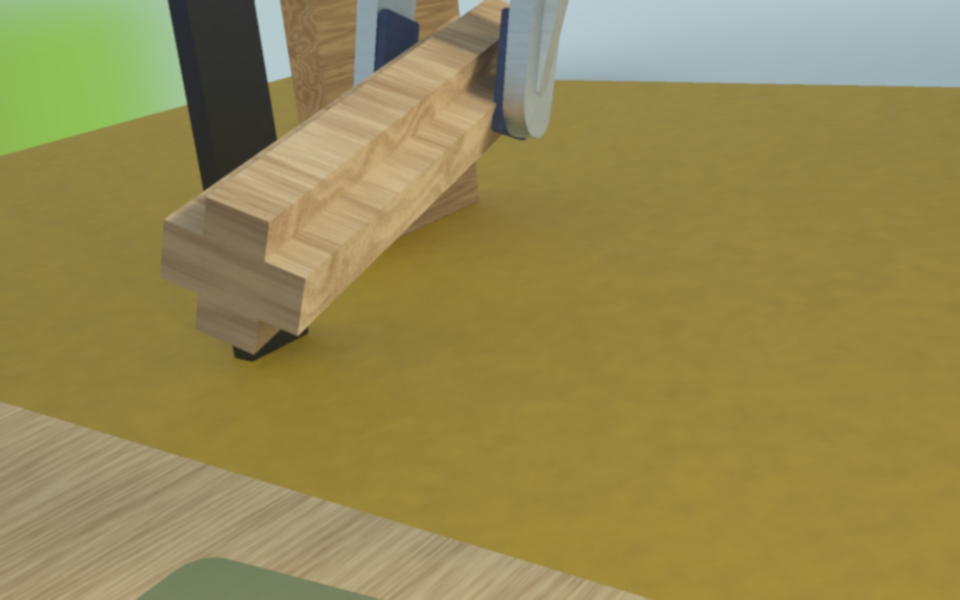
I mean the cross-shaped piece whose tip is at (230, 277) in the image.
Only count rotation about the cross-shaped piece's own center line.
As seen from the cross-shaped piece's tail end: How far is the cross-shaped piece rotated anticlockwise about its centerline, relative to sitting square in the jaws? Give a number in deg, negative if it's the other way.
19
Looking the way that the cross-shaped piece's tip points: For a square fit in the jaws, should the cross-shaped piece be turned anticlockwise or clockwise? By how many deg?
Clockwise, 19°
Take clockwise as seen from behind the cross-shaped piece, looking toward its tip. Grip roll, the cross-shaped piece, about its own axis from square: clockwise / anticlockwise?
Anticlockwise
